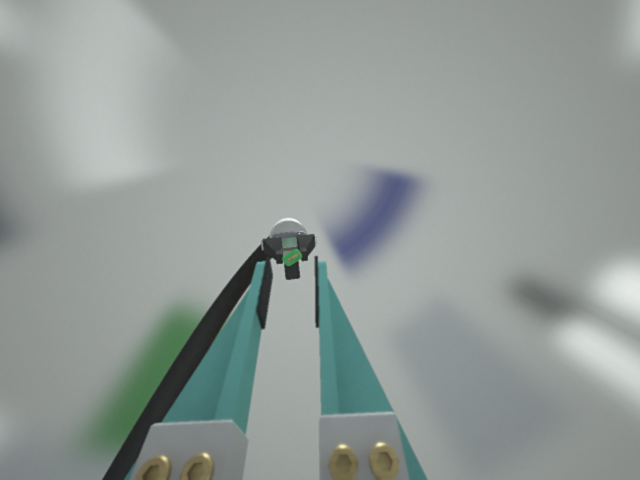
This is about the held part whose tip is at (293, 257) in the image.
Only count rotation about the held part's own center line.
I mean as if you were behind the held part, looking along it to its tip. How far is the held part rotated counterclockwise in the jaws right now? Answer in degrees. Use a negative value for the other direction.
-26
